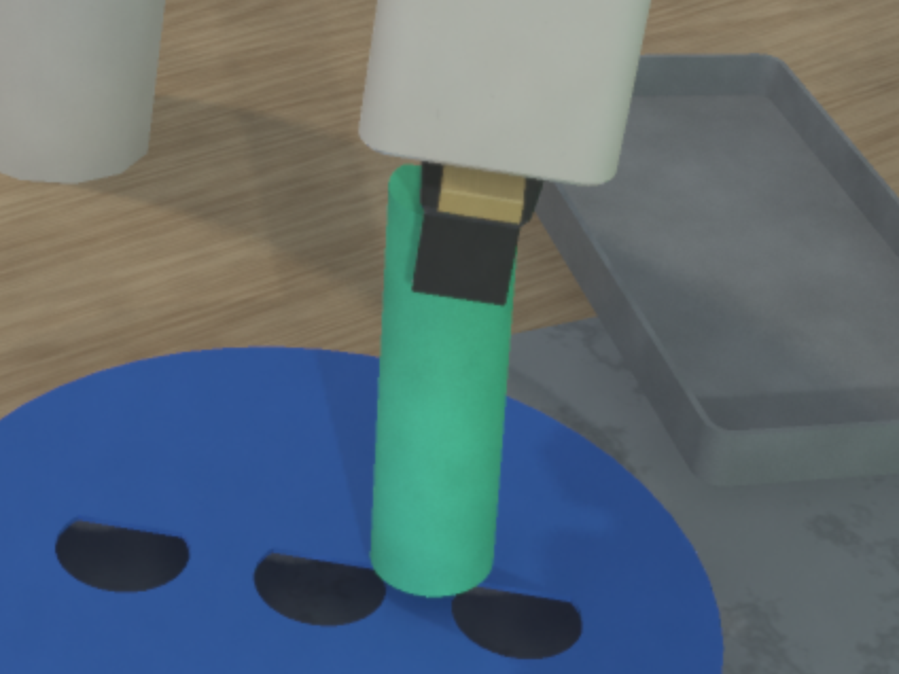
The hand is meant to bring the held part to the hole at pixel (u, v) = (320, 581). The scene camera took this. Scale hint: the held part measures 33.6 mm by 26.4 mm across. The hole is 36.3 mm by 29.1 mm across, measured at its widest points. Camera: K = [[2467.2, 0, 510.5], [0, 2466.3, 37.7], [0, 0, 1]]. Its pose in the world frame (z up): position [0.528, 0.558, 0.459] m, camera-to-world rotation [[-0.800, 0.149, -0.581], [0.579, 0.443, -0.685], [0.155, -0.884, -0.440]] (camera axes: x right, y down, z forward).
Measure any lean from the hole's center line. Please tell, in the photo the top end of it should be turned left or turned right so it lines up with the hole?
right
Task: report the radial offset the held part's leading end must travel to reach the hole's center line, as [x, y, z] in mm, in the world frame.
[28.4, -10.8, 0.0]
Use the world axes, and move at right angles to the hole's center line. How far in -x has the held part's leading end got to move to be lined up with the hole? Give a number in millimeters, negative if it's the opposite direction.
-28
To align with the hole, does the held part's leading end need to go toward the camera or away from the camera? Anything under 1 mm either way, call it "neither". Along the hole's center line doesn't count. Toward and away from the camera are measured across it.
Toward
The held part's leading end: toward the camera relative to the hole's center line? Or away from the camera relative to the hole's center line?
Away
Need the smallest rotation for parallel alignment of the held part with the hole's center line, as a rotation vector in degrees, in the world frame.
[-3, -4, 0]
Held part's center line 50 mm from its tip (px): x=441, y=405
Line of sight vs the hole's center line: 51°
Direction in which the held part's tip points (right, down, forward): [-0.06, 0.89, 0.45]
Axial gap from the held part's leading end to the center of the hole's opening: 7 mm
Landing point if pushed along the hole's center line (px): x=428, y=575
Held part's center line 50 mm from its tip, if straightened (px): x=458, y=406
